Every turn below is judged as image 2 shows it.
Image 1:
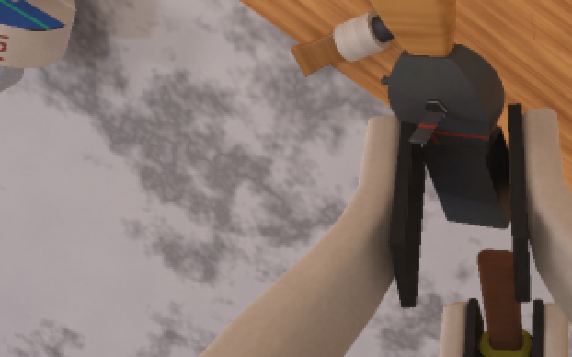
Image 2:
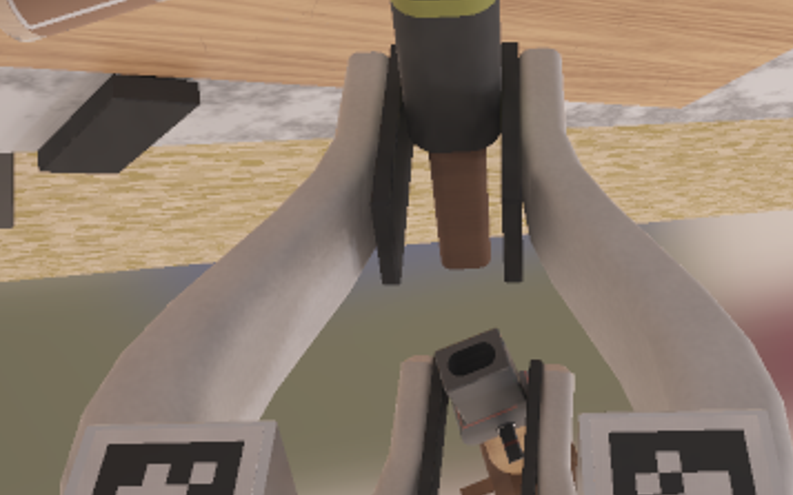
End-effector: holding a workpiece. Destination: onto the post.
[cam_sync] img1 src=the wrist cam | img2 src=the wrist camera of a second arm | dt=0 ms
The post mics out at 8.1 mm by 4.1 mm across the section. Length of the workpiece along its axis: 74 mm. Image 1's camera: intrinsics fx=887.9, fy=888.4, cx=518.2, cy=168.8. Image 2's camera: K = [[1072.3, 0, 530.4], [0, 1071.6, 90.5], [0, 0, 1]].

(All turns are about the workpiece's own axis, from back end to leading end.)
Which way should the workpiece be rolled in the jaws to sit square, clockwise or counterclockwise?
Clockwise
